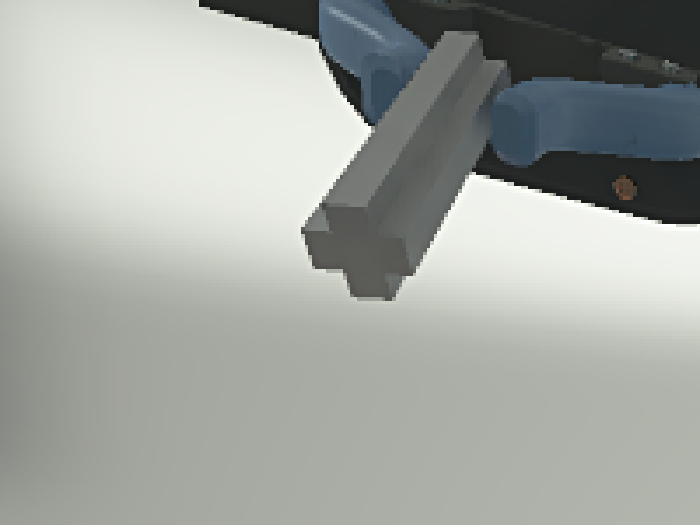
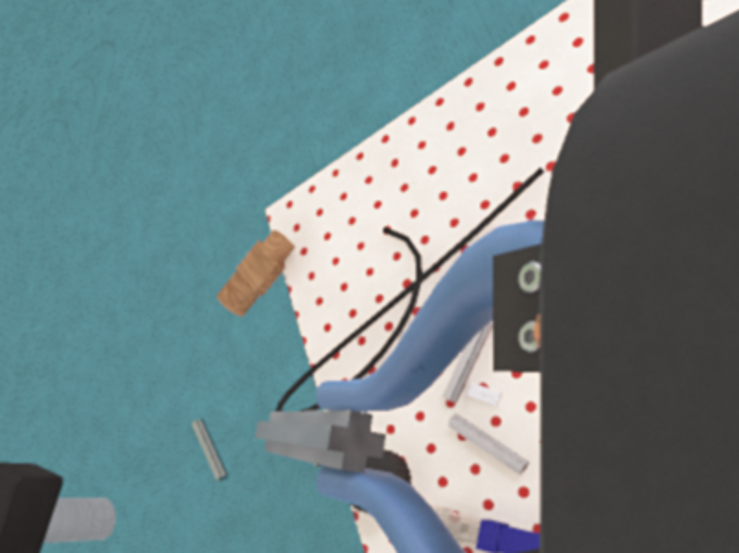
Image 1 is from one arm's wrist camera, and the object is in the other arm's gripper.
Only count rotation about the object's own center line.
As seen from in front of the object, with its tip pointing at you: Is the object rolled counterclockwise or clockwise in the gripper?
Counterclockwise

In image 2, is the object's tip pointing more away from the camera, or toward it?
Away
